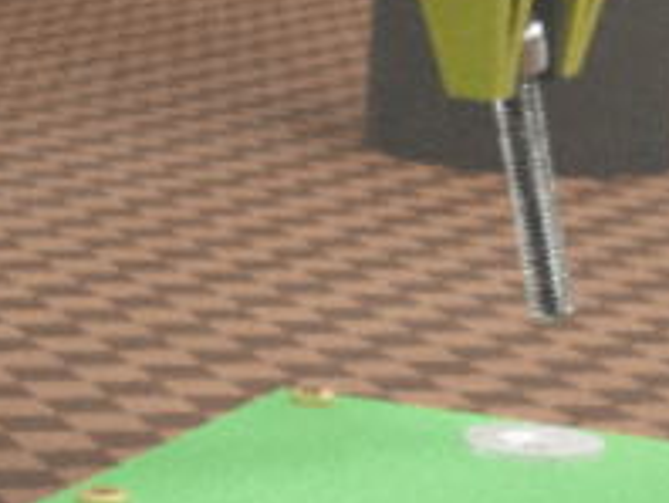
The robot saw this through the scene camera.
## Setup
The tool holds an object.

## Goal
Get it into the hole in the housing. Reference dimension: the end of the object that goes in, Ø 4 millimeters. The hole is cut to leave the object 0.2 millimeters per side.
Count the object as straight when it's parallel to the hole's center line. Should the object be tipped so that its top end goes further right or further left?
right

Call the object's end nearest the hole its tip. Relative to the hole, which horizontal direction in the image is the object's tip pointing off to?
Right

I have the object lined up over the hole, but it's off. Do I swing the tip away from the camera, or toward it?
Toward the camera.

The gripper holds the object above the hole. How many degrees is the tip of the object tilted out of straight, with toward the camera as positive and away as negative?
-16°

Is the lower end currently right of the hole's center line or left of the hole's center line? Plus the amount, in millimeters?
Right, 0.9 mm

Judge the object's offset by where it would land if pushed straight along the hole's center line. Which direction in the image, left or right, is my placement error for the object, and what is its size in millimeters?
Right, 0.9 mm

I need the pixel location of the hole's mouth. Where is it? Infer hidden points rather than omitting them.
(533, 438)

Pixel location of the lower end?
(552, 311)

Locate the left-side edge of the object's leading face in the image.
(530, 313)

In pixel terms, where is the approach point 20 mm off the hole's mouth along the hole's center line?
(548, 218)

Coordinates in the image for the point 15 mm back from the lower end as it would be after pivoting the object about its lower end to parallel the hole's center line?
(563, 145)

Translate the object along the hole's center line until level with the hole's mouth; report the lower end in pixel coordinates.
(544, 433)
